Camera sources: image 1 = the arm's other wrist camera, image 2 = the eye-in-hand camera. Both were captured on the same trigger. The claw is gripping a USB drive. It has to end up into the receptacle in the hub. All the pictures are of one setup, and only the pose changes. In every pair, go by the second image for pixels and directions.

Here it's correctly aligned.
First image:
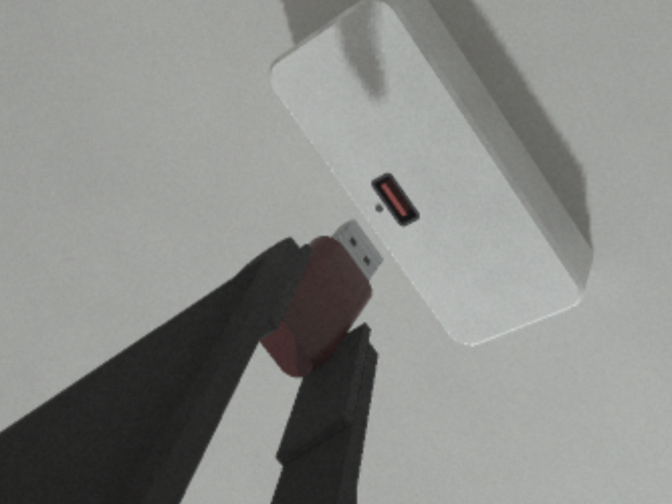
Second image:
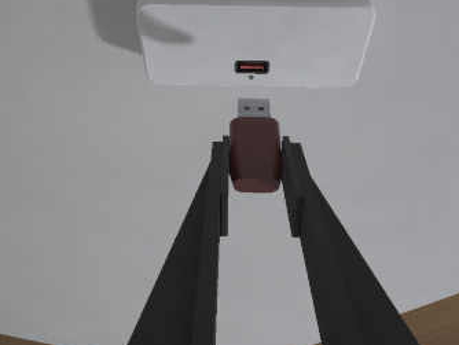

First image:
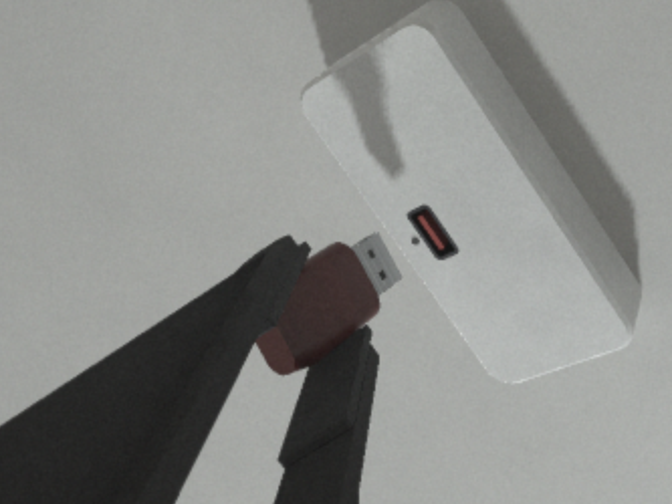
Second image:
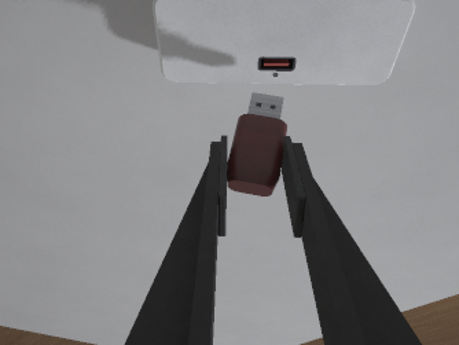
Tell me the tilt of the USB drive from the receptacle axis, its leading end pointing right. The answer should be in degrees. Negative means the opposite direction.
11

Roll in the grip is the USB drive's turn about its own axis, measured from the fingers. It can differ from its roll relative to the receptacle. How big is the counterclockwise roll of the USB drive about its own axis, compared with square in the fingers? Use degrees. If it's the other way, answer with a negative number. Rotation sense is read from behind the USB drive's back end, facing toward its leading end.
0

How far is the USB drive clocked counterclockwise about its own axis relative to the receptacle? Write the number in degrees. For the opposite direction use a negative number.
0

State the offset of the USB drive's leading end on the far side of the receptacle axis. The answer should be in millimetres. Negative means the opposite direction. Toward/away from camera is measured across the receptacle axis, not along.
6

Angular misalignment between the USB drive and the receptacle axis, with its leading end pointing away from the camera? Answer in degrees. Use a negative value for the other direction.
-4

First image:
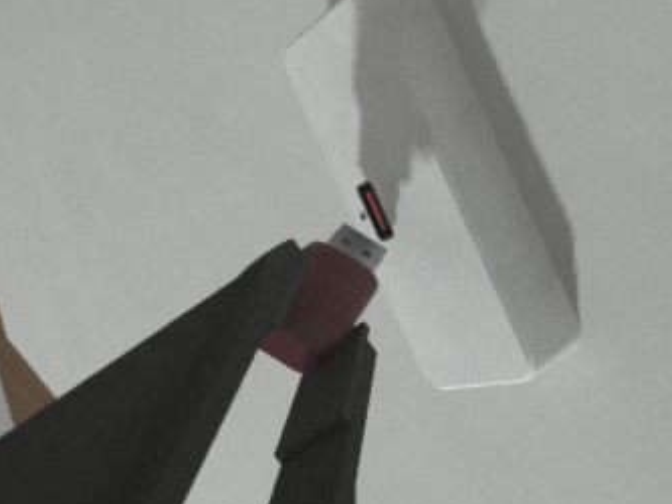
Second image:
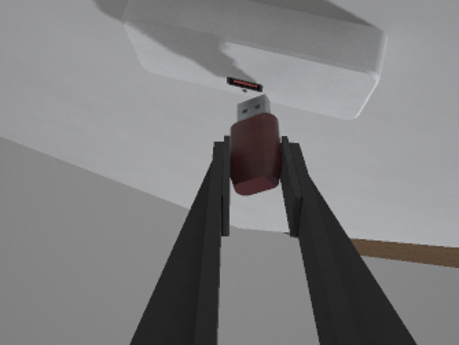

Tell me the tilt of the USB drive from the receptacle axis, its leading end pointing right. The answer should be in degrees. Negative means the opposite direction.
-12

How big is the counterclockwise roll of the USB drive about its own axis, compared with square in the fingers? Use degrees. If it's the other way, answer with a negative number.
29

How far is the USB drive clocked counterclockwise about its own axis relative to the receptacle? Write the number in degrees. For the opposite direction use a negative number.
29

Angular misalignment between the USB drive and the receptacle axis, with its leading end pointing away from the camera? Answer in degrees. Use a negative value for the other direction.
25

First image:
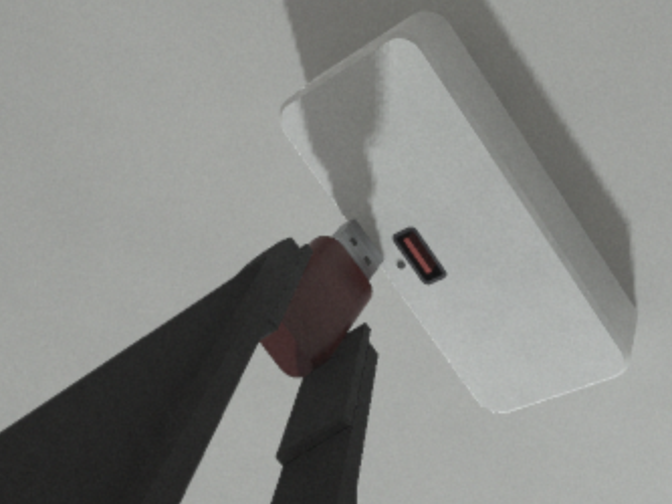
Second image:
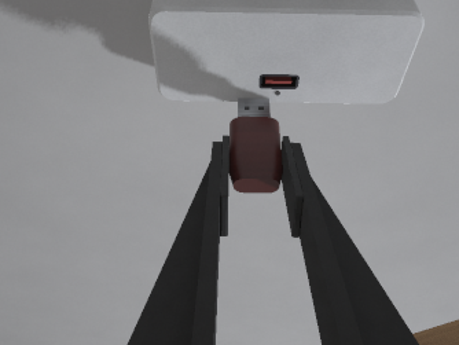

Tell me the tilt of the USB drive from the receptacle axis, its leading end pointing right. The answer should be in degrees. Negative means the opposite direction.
0

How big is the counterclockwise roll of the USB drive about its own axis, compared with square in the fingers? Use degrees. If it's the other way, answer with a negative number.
0

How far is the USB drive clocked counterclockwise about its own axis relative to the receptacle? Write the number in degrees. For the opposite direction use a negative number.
0

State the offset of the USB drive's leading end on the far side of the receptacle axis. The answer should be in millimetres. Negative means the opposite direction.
9

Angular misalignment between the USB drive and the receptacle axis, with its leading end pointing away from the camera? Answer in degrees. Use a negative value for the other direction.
0
